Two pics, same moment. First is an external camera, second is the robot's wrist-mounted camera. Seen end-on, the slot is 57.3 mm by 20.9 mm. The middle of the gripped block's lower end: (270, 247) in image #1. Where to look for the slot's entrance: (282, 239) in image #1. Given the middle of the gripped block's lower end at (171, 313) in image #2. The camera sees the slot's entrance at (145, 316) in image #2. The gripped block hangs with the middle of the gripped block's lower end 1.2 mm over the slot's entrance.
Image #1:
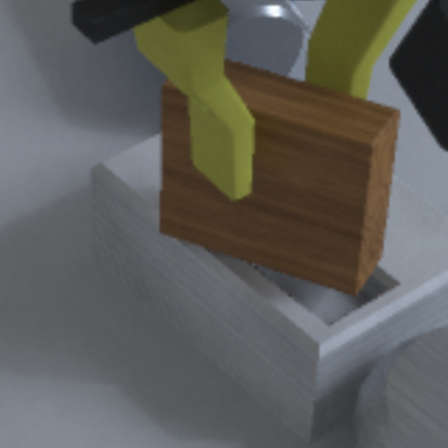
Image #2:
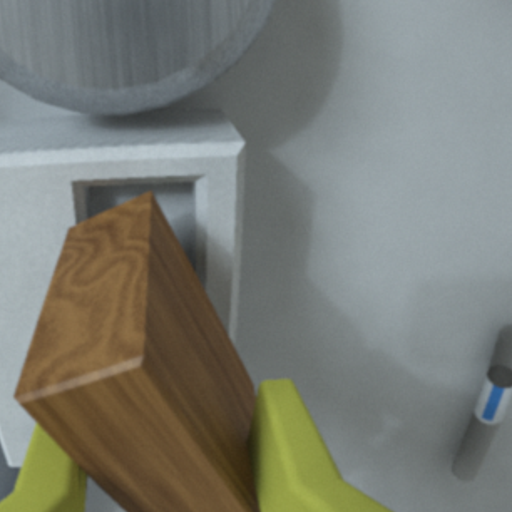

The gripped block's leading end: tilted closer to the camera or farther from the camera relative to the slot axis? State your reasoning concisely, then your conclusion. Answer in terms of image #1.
Leading end at (270, 247)
30 mm back along its center line: (277, 145)
If it were straight, that would be at (277, 150)
The difference has a component of 4.9 px farther from the camera
At about 2.68 px/mm, that's 4.9 / 2.68 = 1.8 mm
Its back end leans asin(1.8 / 30) = 3° that way, so its leading end points closer to the camera
Final answer: closer

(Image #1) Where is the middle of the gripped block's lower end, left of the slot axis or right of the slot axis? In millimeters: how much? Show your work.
Leading end at (270, 247), slot at (282, 239)
Gap along the axis ≈ 1.2 mm
Pushed straight in, it lands at (269, 250)
Its miss has a component of 11.8 px left
Scale that way ≈ 3.97 px/mm
Offset = 11.8 / 3.97 = 3.0 mm
Final answer: left, 3.0 mm

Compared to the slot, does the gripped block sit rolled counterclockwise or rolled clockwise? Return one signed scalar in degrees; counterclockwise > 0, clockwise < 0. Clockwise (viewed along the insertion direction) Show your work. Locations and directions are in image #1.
Across its leading end, its midline runs from (177, 217) to (366, 278)
Matched to the slot, that would run from (203, 197) to (340, 300)
So it's rolled about 24° counterclockwise
Final answer: 24

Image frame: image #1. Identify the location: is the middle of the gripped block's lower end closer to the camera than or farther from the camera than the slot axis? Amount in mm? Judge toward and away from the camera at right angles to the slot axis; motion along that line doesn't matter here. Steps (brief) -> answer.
Image #1: leading end at (270, 247), slot at (282, 239)
Image #2: leading end at (171, 313), slot at (145, 316)
Let g be the gap along the axis, d the offset away from image #1's camera, and s the offset to the right in image #1
s ≈ -3.0 mm
In image #1 it looks -2.1 mm out along the axis: 0.76 g + 0.65 d = -2.1
In image #2 it looks 5.3 mm across the axis (right is positive): -0.68 d - 0.74 s = 5.3
Solving: g = 1.1 mm, d = -4.5 mm
Final answer: closer, 4.5 mm

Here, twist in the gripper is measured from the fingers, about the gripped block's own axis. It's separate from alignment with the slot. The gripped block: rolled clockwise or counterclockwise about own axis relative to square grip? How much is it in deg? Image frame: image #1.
counterclockwise, 28°

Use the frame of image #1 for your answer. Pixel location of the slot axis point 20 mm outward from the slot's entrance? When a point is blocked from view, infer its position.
(287, 176)

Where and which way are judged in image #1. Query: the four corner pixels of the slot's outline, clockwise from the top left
(179, 197), (240, 165), (390, 283), (327, 319)

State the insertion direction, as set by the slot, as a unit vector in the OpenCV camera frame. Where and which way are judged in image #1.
[-0.02, 0.60, 0.80]

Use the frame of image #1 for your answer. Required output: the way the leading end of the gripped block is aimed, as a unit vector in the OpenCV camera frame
[-0.03, 0.65, 0.76]

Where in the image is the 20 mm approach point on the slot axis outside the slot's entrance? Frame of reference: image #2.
(146, 381)

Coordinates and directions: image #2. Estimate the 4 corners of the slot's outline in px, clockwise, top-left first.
(82, 190), (196, 185), (193, 409), (107, 412)

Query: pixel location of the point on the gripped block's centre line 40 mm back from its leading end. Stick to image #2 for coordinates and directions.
(173, 478)

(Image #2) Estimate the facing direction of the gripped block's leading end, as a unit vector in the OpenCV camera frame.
[0.06, -0.48, 0.87]

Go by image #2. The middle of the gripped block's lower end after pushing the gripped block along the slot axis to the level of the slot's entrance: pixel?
(171, 310)

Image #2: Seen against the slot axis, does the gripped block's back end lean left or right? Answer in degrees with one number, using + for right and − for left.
-2

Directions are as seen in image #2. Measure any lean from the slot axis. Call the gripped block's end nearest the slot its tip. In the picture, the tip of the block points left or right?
right
